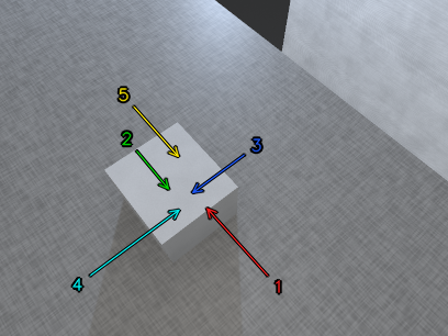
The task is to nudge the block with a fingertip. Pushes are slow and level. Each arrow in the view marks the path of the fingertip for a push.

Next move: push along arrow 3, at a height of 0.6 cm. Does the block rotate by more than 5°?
No.
